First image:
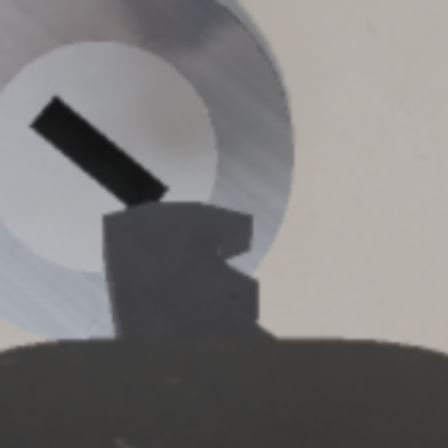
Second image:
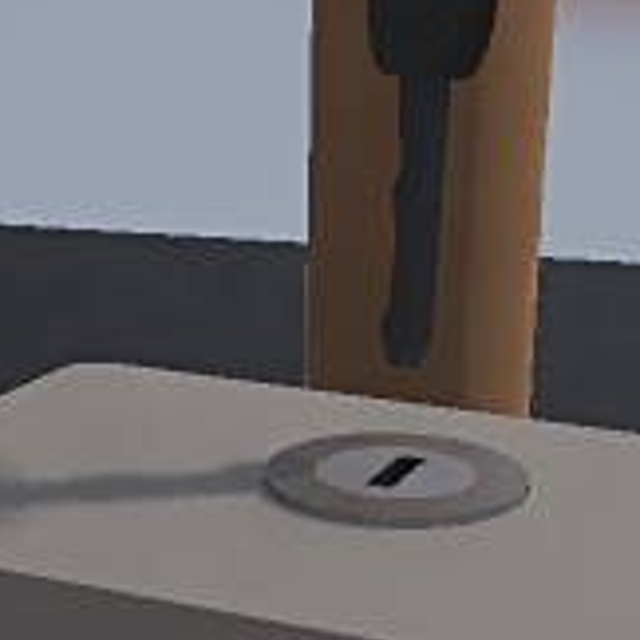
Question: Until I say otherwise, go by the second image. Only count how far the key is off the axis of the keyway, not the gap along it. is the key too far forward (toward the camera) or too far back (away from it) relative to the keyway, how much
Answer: too far back, 5 mm
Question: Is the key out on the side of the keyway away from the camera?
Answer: Yes
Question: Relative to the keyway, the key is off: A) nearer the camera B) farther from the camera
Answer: B
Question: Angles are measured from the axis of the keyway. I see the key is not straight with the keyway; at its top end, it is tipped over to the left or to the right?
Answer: It is tipped to the right.
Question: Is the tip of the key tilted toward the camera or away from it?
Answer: toward
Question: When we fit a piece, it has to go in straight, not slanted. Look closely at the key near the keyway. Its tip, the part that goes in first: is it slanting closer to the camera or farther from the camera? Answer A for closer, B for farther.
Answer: A
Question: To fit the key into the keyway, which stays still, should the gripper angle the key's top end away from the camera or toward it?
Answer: Angle the top end 5 degrees toward the camera.
